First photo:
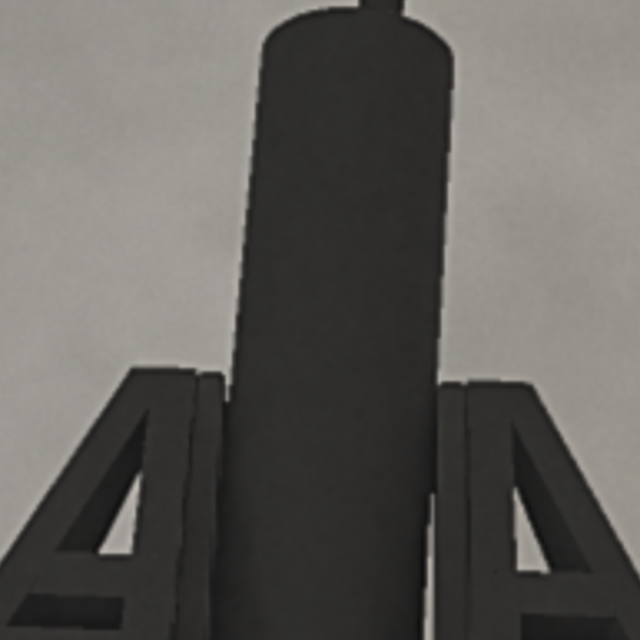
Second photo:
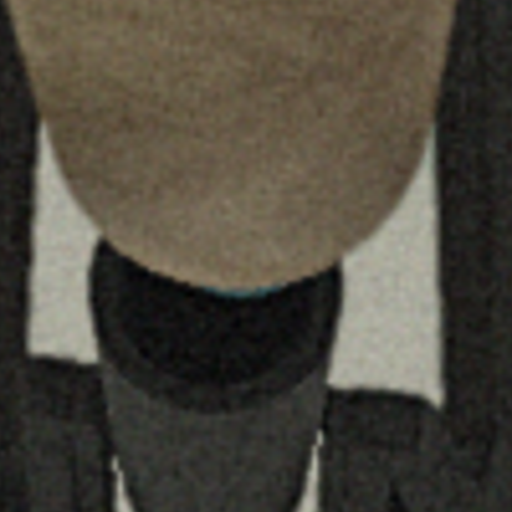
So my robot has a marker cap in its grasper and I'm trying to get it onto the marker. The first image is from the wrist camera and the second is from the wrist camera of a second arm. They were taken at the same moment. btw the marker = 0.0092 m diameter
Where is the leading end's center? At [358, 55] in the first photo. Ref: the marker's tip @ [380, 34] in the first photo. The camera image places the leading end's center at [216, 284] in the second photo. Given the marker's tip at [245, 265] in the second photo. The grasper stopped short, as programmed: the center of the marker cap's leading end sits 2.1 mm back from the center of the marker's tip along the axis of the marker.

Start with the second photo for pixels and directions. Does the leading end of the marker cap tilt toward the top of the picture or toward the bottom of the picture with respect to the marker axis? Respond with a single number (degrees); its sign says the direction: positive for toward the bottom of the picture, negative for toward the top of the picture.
0
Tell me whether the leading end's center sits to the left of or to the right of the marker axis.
Left
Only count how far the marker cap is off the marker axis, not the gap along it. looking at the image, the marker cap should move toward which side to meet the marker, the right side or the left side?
the right side
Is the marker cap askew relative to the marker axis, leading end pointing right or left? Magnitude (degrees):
Right, 1 degree
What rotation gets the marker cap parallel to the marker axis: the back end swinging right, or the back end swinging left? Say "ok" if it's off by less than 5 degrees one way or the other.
ok
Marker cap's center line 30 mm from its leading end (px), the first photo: [326, 478]
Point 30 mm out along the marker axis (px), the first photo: [361, 451]
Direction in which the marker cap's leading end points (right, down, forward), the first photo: [0.07, -0.94, 0.33]
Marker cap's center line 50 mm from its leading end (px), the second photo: [215, 457]
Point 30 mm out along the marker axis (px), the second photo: [250, 386]
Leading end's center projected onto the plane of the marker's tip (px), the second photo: [215, 274]
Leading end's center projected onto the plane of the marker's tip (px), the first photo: [359, 28]
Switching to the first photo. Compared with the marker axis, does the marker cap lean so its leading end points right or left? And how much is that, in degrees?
Right, 1 degree
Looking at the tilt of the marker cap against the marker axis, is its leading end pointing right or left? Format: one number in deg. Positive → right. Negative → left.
1
